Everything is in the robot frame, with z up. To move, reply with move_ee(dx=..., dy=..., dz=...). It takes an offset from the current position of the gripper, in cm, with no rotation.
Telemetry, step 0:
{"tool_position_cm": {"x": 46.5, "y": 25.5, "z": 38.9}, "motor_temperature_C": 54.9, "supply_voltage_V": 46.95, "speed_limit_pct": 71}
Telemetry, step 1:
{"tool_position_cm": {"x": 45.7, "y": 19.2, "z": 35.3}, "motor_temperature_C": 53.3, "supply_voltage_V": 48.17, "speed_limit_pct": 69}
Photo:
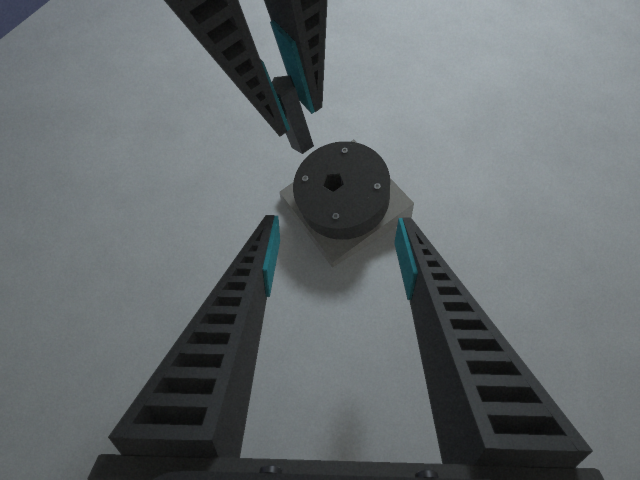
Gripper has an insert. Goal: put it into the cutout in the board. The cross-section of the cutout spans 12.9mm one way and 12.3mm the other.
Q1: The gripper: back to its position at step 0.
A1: move_ee(dx=0.8, dy=6.3, dz=3.6)
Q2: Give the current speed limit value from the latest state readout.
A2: 69%
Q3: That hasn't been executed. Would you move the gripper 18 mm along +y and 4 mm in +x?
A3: move_ee(dx=0.4, dy=1.8, dz=0.0)
